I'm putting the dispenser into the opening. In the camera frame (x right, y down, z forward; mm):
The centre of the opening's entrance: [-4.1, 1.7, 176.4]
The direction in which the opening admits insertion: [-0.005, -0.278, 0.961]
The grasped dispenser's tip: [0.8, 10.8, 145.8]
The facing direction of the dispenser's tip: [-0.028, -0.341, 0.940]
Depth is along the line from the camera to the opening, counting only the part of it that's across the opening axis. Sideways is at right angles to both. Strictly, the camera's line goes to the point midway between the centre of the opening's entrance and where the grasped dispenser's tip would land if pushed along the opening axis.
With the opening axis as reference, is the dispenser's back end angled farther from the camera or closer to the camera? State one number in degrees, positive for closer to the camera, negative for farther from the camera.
-4
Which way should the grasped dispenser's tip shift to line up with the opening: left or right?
left
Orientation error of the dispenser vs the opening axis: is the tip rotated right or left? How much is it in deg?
1° left
